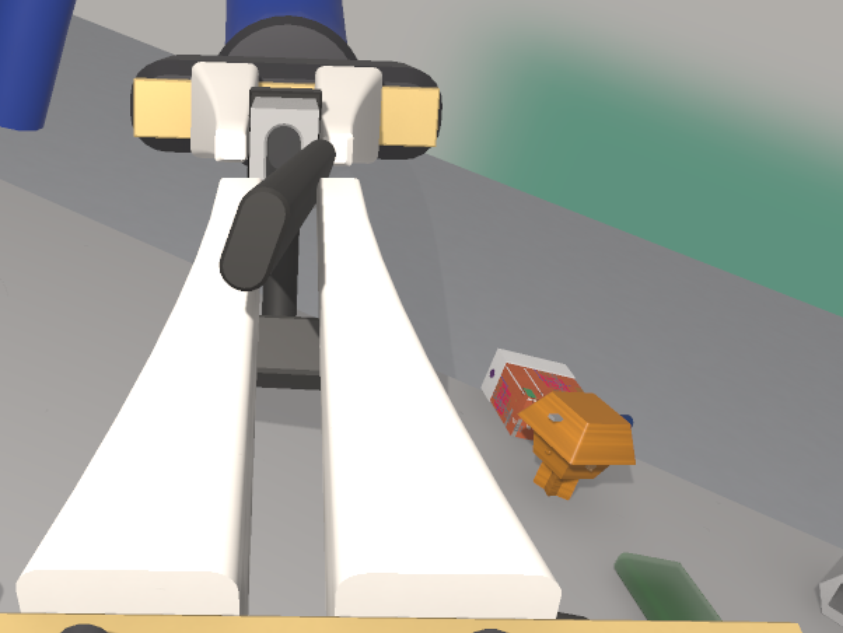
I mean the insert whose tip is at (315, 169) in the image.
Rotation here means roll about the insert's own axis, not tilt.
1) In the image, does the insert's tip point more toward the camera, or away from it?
away
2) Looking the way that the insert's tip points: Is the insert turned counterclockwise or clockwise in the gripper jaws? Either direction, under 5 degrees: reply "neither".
clockwise
